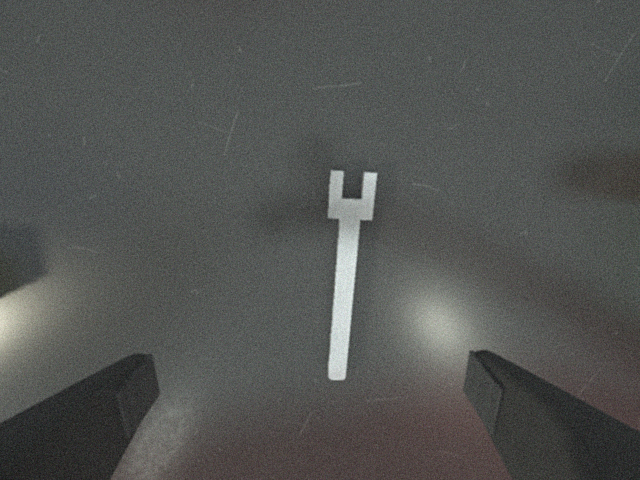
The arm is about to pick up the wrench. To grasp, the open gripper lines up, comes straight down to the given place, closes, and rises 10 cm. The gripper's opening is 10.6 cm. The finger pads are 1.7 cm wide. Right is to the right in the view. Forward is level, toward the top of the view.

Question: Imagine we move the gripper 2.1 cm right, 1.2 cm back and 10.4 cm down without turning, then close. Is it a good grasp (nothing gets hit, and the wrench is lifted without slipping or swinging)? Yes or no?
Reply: Yes
